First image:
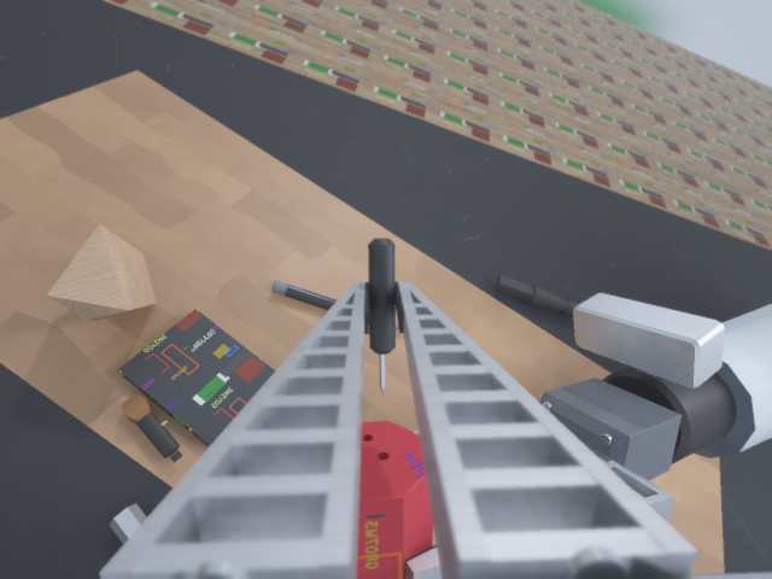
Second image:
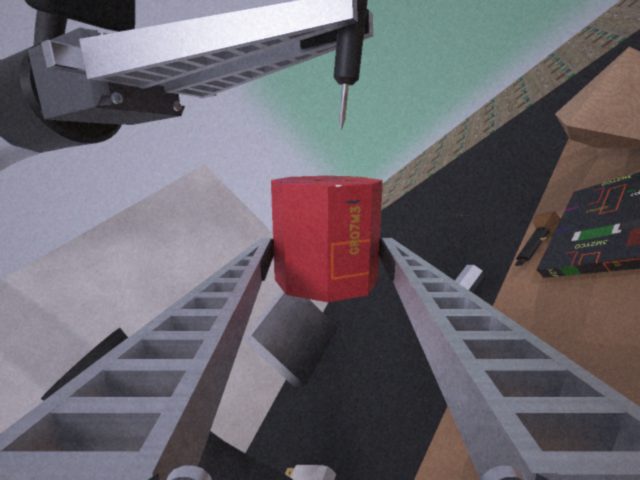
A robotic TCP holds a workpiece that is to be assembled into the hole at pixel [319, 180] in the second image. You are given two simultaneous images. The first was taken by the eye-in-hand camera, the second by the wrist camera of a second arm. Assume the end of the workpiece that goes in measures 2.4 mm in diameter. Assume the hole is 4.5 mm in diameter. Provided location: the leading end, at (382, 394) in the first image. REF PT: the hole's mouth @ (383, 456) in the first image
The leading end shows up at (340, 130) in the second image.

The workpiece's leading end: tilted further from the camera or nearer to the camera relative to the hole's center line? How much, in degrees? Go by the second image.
Further, 3°
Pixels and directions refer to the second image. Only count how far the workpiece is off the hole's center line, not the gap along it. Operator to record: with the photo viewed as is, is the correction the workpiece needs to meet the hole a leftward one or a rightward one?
Leftward
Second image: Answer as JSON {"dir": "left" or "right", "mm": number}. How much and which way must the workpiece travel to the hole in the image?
{"dir": "left", "mm": 8.3}
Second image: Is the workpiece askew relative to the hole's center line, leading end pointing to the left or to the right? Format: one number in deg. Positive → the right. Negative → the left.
-5
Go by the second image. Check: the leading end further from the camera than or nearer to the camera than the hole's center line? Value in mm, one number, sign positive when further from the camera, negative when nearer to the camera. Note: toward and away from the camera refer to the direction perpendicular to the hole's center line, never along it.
-4.3
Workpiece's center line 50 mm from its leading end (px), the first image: (381, 258)
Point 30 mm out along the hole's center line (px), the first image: (382, 379)
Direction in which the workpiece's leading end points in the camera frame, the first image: [0.01, 0.99, 0.15]
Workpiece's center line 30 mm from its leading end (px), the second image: (349, 41)
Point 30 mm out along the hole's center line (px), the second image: (319, 101)
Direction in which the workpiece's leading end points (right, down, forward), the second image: [-0.09, 0.95, 0.30]
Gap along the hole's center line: 19.3 mm
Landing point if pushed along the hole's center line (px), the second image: (340, 181)
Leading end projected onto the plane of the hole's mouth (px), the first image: (383, 440)
